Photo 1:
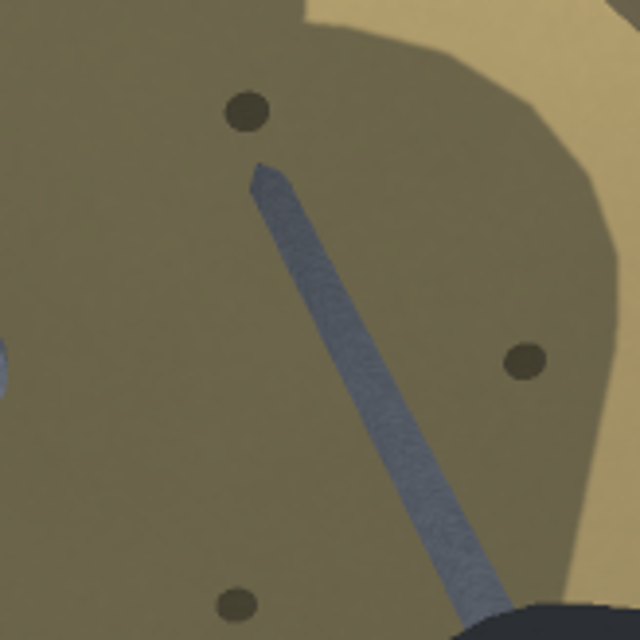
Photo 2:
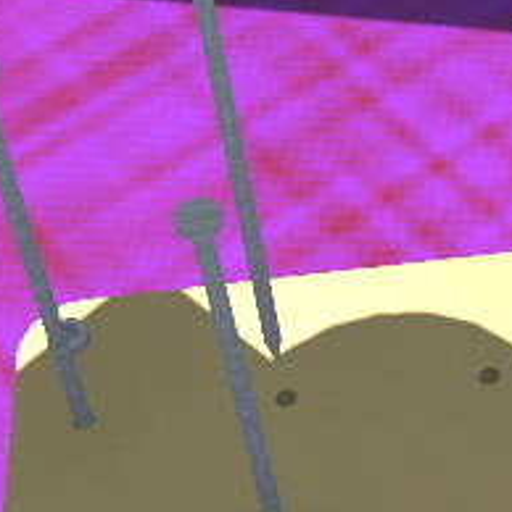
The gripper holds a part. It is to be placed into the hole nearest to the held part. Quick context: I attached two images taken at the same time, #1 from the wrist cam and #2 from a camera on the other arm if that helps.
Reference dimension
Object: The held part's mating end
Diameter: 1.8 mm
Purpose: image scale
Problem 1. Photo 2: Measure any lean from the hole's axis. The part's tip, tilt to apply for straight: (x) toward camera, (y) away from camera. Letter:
y
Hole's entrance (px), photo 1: (247, 112)
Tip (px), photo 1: (258, 165)
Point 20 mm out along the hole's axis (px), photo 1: (289, 307)
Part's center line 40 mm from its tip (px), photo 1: (466, 573)
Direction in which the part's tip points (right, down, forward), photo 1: [-0.13, -0.34, 0.93]
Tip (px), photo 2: (277, 360)
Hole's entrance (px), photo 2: (286, 398)
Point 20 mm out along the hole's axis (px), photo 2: (255, 268)
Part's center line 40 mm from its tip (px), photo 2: (212, 43)
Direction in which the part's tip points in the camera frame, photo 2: [0.11, 0.82, 0.56]
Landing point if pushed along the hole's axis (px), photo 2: (286, 398)
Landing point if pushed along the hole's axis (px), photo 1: (247, 111)
